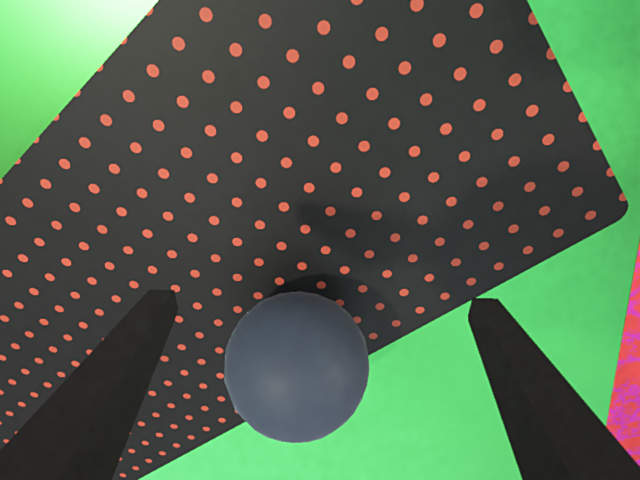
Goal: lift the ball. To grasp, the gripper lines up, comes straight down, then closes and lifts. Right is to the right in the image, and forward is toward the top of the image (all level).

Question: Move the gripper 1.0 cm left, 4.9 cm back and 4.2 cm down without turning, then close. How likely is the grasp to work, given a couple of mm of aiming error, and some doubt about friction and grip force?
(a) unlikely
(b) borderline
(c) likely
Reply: a

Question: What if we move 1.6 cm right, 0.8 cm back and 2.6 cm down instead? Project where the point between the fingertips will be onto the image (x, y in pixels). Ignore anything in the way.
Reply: [369, 273]

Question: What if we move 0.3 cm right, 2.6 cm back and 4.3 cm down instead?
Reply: [331, 283]

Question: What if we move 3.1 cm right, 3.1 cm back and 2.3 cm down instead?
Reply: [403, 326]

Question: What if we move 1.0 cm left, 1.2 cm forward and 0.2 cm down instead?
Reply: [287, 265]

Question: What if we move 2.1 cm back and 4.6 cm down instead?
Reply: [324, 268]

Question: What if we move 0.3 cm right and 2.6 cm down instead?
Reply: [331, 254]

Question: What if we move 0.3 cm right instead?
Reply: [332, 303]
